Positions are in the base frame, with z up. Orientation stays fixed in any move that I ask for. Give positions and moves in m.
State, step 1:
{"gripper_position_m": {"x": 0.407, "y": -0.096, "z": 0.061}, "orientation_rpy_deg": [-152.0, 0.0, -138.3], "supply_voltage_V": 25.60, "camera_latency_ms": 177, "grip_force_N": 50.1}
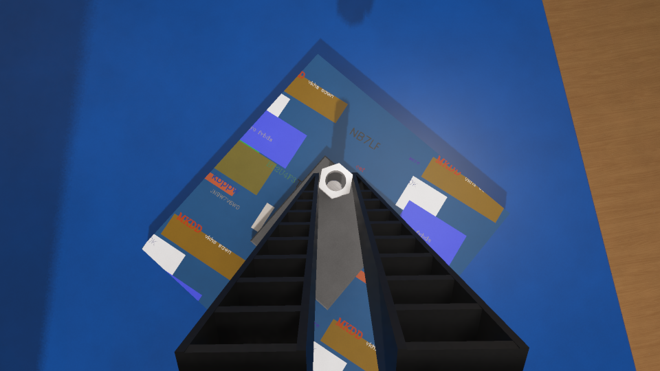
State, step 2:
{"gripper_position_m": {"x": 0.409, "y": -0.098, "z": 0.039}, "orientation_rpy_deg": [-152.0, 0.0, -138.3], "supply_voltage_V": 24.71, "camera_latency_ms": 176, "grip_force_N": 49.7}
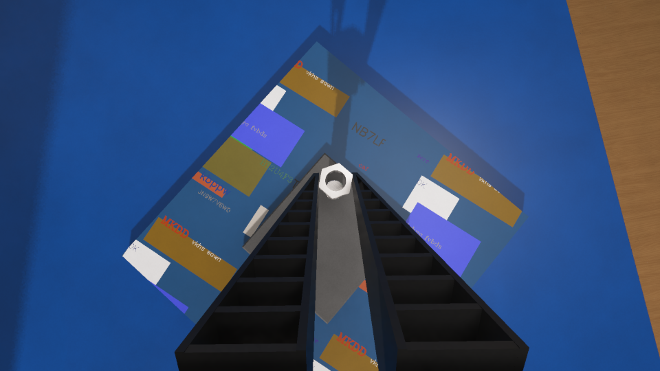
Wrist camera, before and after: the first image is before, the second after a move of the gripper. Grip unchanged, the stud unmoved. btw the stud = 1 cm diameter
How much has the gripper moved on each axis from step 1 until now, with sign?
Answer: {"x": 0.002, "y": -0.002, "z": -0.022}
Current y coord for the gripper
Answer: -0.098 m
